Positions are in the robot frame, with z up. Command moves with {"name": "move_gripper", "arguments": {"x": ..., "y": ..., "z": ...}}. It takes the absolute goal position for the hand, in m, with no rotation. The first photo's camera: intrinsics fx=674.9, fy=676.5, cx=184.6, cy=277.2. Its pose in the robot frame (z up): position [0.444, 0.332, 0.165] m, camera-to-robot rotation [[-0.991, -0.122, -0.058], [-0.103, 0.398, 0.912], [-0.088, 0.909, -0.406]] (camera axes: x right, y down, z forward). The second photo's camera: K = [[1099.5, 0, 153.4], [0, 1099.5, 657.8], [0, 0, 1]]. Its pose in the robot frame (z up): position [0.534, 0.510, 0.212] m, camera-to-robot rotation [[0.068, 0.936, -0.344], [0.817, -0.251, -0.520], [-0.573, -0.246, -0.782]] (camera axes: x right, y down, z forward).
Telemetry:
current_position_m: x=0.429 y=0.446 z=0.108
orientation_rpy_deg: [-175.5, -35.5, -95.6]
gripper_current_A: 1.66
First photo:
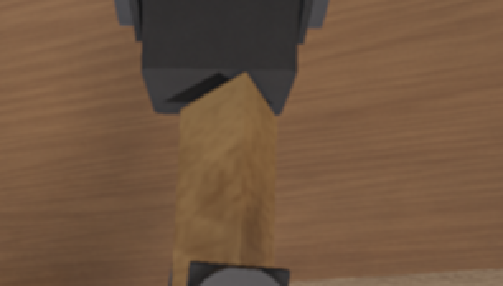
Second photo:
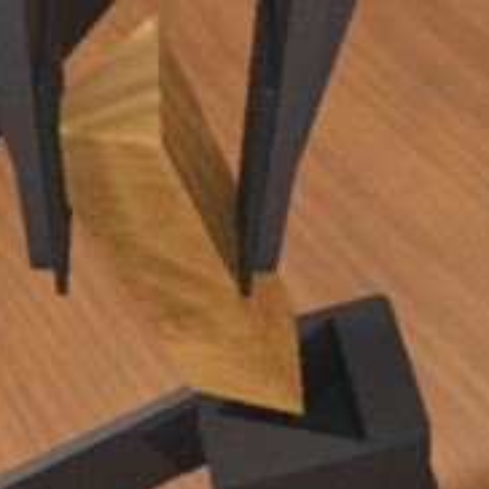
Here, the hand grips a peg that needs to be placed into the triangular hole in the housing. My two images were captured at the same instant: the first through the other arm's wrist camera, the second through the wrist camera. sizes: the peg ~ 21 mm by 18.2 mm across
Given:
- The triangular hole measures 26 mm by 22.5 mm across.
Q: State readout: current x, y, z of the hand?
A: x=0.429 y=0.446 z=0.108

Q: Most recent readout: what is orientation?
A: [-175.5, -35.5, -95.6]
